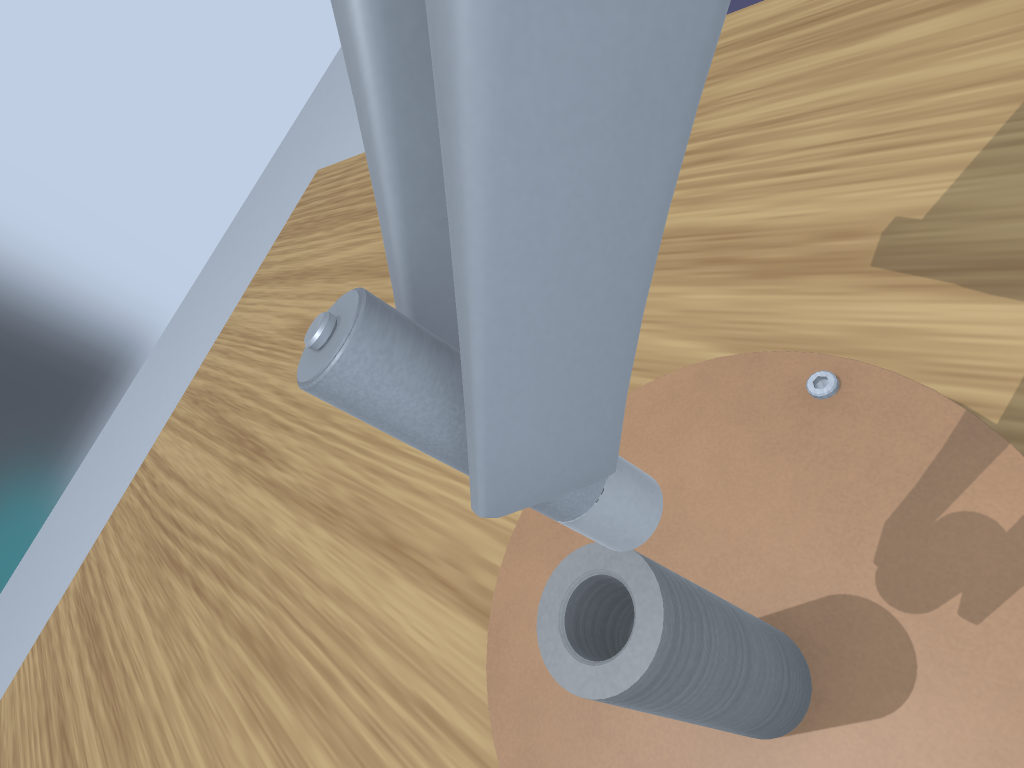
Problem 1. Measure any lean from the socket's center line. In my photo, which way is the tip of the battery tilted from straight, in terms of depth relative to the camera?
Toward the camera
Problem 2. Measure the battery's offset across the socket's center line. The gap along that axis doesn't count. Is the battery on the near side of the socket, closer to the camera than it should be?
Yes
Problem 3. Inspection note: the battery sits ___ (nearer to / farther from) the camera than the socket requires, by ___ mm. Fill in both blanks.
Nearer to, 3 mm
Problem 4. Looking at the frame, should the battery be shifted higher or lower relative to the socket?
Lower
